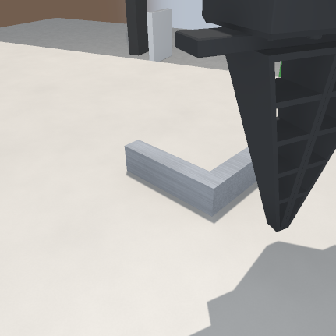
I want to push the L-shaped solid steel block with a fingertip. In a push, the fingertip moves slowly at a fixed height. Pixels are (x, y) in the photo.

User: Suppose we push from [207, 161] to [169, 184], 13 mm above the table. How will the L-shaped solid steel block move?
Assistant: It slides, and turns counterclockwise by about 5° (seen from above).
